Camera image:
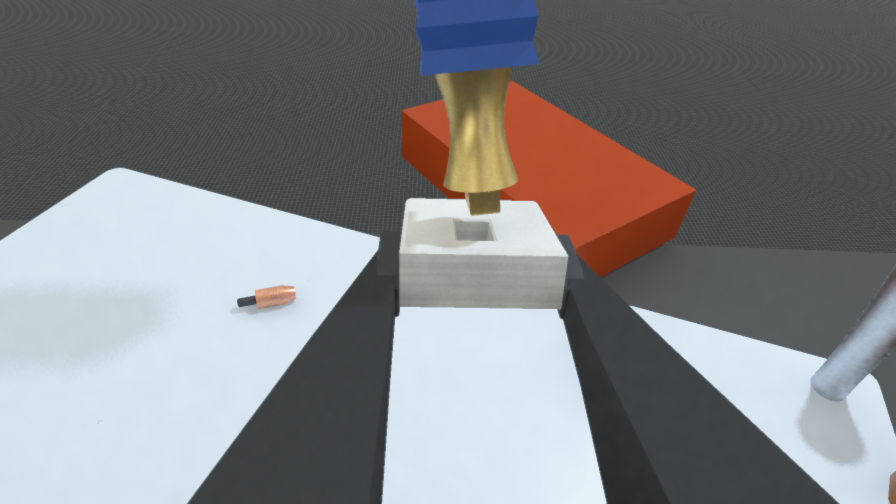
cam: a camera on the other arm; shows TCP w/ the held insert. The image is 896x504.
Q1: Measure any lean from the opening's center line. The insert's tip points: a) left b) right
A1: b

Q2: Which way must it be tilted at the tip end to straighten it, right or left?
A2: left

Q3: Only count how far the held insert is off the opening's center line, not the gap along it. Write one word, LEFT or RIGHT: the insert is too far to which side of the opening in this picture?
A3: RIGHT

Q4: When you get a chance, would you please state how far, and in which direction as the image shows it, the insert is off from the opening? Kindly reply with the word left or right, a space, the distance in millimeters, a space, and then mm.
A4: right 2.0 mm
